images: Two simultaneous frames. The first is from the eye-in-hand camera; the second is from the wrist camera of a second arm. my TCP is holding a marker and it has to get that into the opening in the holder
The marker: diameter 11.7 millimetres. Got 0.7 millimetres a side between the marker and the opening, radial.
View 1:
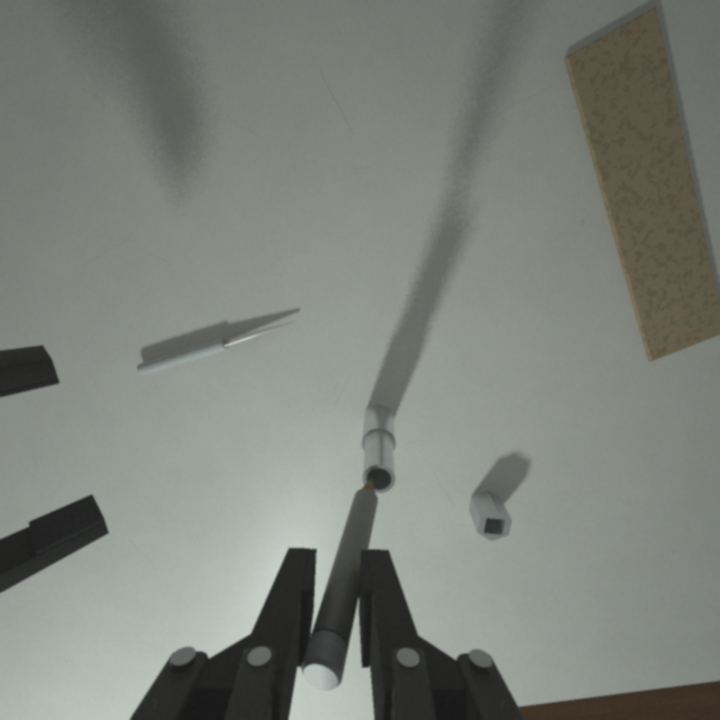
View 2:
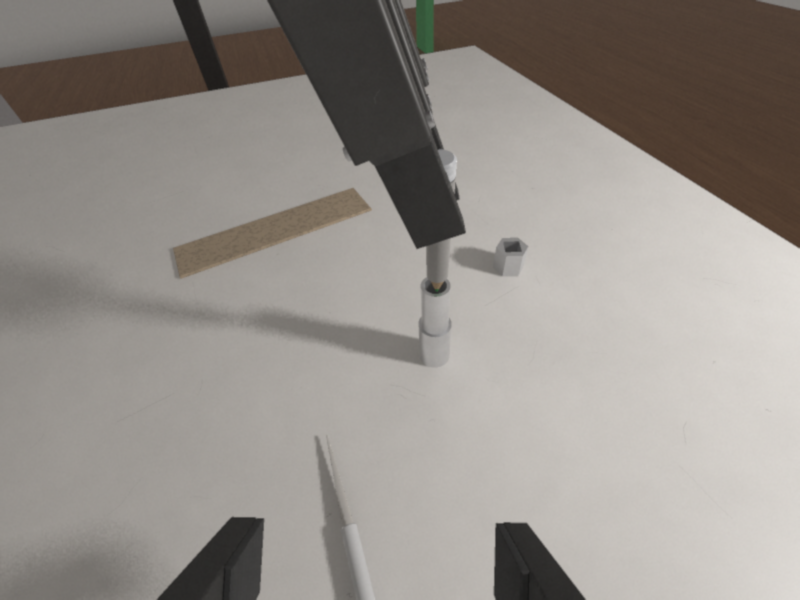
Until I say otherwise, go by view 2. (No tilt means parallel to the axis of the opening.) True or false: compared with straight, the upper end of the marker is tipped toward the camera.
True
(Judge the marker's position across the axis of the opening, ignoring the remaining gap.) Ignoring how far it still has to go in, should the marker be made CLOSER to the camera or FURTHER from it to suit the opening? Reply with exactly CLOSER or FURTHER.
FURTHER
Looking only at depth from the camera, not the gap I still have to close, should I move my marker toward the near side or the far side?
Toward the far side.
